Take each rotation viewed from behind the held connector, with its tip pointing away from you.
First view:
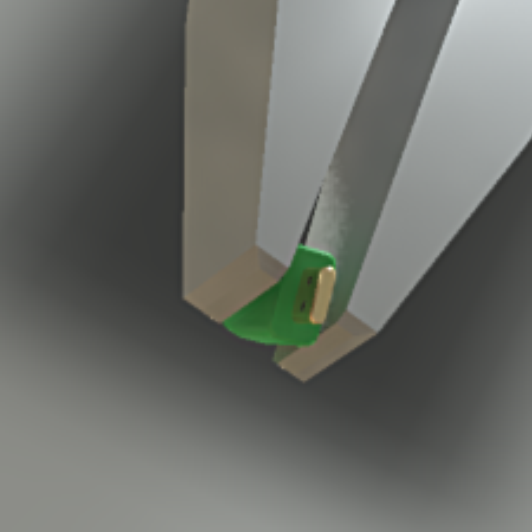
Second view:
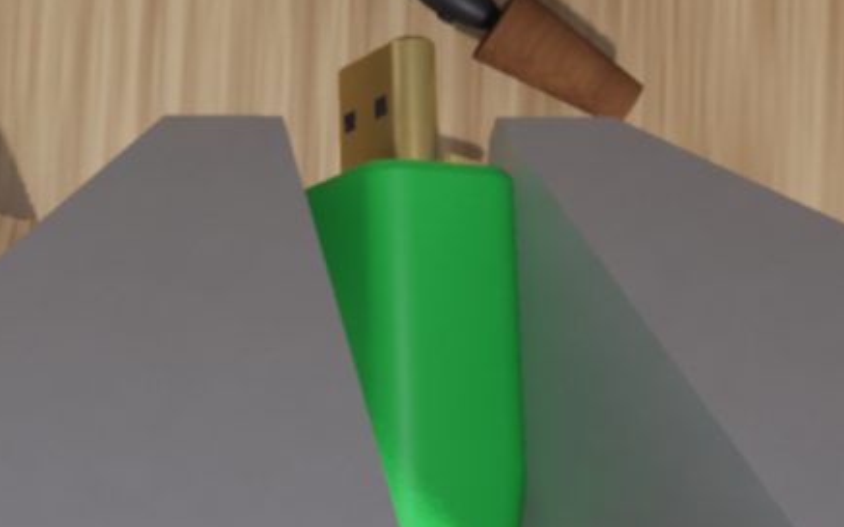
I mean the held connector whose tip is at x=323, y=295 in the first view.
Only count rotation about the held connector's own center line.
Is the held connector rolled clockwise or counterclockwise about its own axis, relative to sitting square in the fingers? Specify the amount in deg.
19 deg clockwise
